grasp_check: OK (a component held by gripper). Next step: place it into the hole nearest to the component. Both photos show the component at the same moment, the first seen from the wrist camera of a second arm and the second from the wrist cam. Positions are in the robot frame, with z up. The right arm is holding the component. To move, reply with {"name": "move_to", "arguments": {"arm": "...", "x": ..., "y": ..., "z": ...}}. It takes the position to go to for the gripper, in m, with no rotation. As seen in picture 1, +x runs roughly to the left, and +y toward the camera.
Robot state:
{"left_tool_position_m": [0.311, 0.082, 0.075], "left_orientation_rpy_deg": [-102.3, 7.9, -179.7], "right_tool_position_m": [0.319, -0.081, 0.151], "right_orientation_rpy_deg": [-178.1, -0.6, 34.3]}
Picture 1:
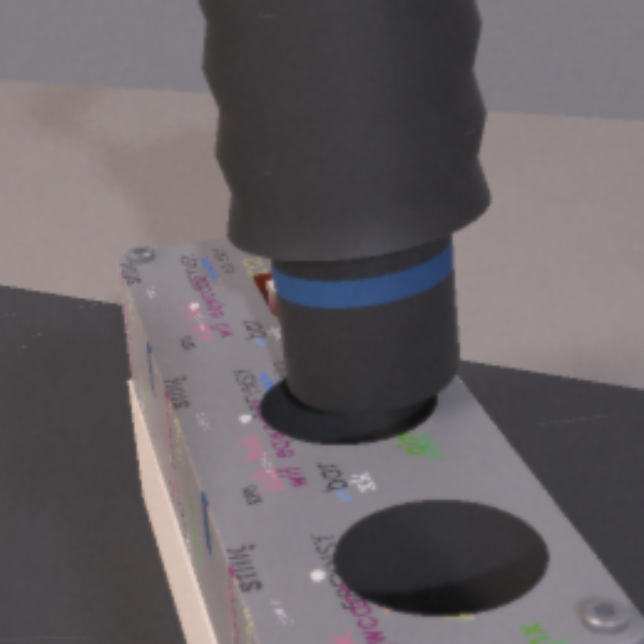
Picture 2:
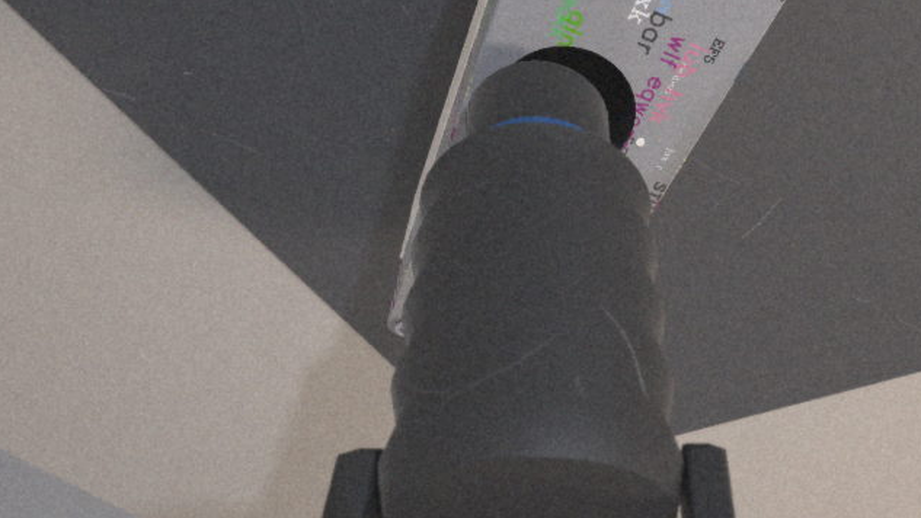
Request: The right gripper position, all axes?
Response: [0.319, -0.081, 0.151]
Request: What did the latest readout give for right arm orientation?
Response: [-178.1, -0.6, 34.3]
